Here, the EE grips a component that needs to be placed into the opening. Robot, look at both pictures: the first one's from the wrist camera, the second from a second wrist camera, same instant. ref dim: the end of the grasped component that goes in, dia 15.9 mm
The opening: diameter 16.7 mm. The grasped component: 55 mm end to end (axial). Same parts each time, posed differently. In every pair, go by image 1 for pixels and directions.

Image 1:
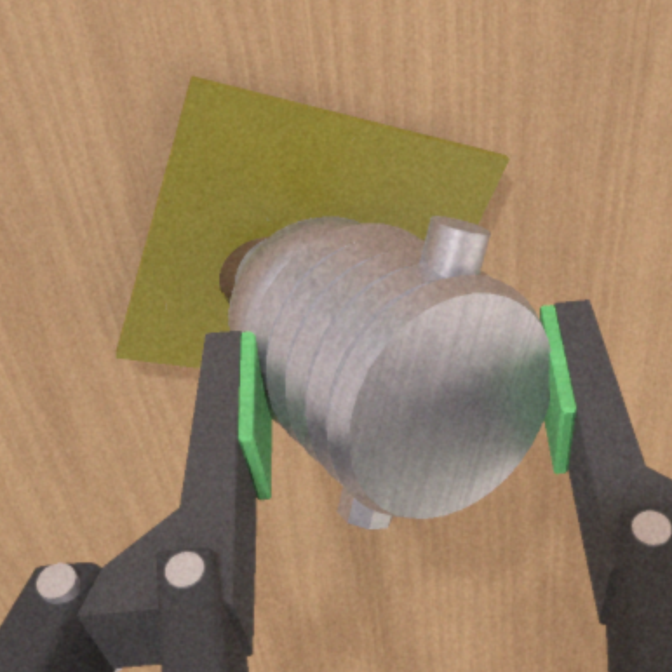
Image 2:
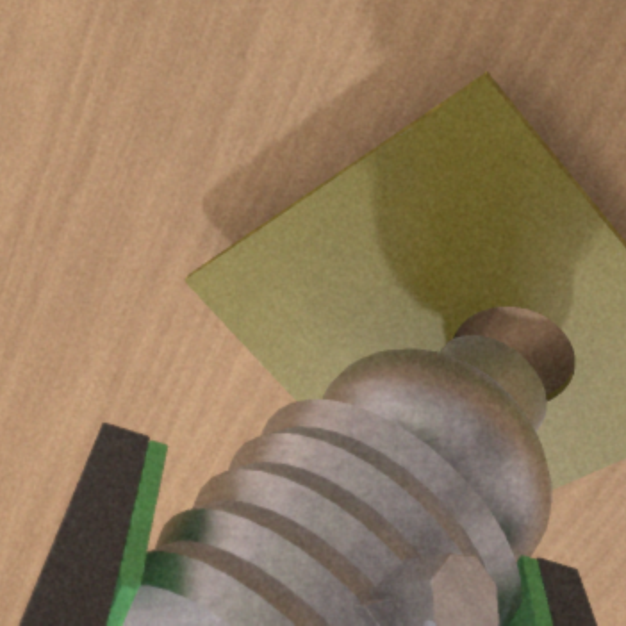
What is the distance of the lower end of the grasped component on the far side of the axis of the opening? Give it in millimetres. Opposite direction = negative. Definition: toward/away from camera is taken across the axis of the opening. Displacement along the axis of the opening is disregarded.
-2.0
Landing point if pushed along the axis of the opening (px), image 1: (271, 265)

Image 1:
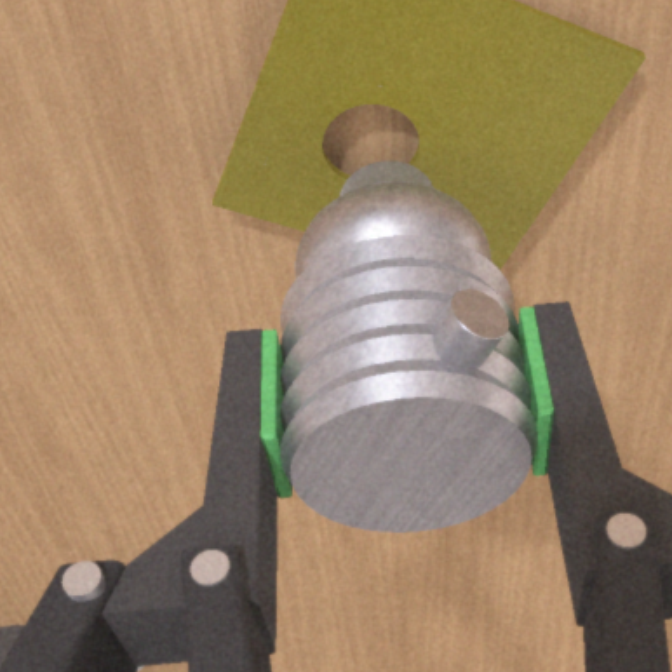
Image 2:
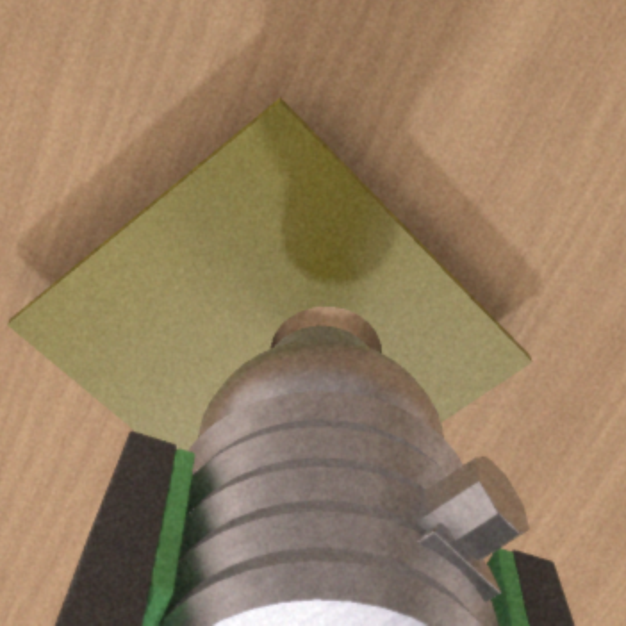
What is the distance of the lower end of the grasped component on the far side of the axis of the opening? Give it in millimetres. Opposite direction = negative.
3.3
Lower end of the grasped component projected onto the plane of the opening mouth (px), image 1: (384, 161)
